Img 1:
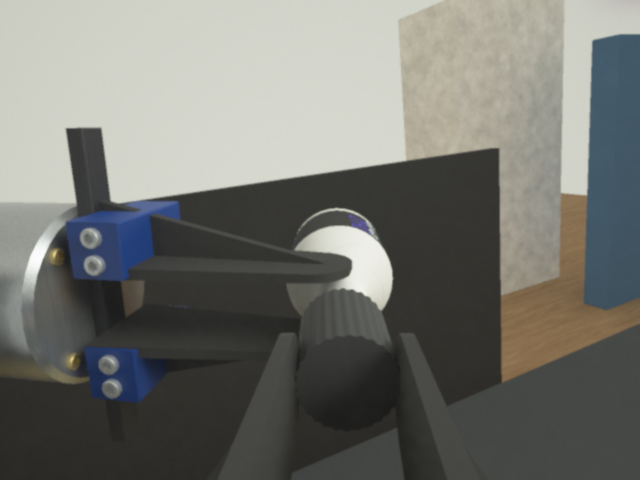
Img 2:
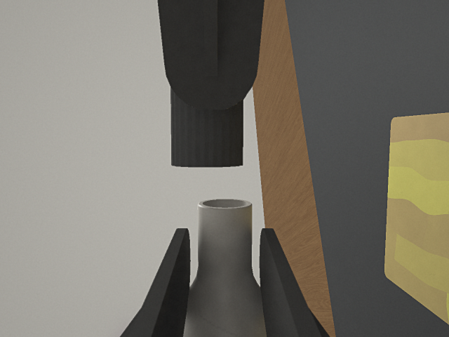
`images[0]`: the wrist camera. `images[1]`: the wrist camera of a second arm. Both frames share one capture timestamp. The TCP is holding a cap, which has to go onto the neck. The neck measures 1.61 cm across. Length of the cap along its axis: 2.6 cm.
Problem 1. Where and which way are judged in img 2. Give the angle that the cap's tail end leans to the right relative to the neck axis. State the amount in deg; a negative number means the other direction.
0
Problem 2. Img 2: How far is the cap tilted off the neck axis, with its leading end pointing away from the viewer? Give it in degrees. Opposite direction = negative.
-1
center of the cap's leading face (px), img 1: (342, 327)
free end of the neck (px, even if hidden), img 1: (343, 327)
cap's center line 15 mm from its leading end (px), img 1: (345, 357)
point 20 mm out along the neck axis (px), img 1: (346, 364)
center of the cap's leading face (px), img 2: (207, 165)
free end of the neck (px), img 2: (224, 203)
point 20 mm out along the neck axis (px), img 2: (224, 134)
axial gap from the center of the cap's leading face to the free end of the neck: 11 mm
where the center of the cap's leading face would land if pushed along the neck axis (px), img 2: (207, 203)
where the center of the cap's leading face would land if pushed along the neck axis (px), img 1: (341, 310)
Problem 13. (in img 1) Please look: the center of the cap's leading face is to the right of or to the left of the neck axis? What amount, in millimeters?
0 mm
